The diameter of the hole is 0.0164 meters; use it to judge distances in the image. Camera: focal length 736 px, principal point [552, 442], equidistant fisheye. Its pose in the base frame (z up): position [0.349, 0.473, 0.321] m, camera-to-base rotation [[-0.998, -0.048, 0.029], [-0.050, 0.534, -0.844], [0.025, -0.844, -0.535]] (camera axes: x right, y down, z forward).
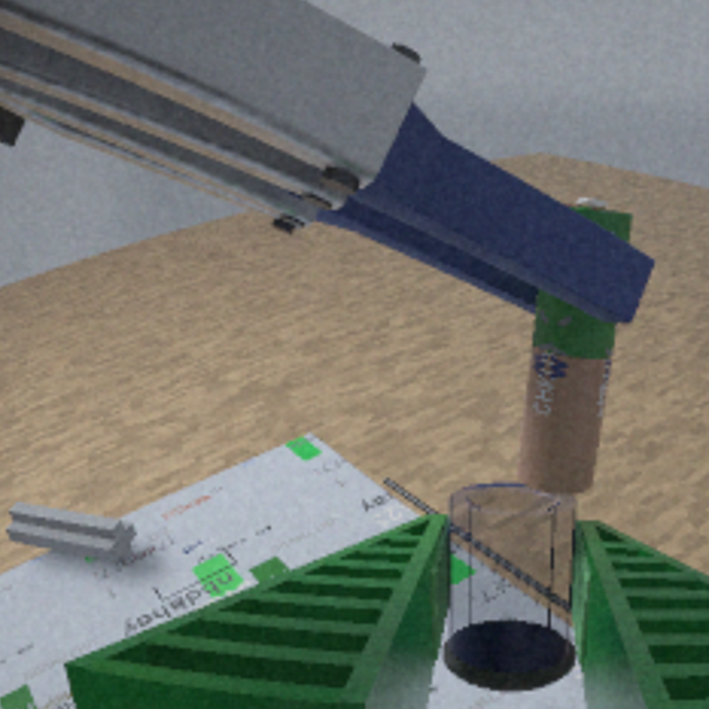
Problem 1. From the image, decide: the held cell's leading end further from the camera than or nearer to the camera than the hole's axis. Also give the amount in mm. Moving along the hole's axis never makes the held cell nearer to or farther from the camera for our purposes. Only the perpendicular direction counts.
Can't tell exactly from this view: somewhere between 6 mm nearer and 4 mm further. A closer look or another angle would help.
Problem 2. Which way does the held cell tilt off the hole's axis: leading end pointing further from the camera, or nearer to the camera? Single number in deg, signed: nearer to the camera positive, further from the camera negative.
-9
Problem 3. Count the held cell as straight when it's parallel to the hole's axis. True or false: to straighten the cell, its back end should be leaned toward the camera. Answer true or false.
false
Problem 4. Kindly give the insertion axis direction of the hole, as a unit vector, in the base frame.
[0.00, 0.37, -0.93]
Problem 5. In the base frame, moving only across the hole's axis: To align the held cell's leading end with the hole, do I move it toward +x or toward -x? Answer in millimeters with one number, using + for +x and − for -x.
+8
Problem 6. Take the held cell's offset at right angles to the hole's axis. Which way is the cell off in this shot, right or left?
It's off to the right.
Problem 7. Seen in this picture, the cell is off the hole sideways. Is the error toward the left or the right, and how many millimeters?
Toward the right, 8 mm
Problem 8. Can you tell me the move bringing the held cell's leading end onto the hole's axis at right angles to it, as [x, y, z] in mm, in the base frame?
[7.8, -3.4, -1.3]
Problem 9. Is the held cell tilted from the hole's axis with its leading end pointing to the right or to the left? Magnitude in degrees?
Left, 5 deg
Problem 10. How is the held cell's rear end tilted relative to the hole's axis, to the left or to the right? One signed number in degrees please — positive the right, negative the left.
+5
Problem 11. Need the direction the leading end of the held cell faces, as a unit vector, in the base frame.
[0.09, 0.23, -0.97]
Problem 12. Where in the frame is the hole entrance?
[513, 498]
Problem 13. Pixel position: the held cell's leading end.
[554, 480]
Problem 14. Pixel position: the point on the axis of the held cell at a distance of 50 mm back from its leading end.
[591, 206]
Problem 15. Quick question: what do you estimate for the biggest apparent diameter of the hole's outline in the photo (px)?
85 px
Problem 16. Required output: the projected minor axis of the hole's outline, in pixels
22 px
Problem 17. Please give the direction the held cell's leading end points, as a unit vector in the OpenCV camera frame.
[-0.12, 0.94, 0.33]
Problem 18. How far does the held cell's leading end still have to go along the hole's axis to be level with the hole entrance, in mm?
5 mm
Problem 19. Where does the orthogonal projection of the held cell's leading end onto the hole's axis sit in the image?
[514, 473]
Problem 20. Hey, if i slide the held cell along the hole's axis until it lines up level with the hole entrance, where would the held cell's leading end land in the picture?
[553, 505]
